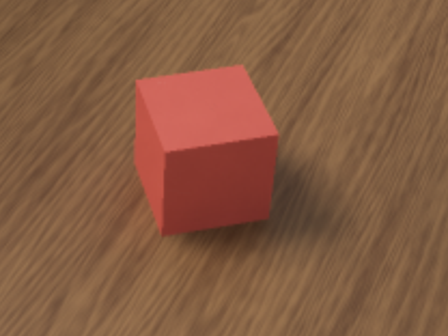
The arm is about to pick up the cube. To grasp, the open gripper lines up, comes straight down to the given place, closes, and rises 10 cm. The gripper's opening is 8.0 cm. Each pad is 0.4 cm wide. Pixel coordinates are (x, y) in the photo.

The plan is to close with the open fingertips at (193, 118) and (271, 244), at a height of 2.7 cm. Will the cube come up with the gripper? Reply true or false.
false
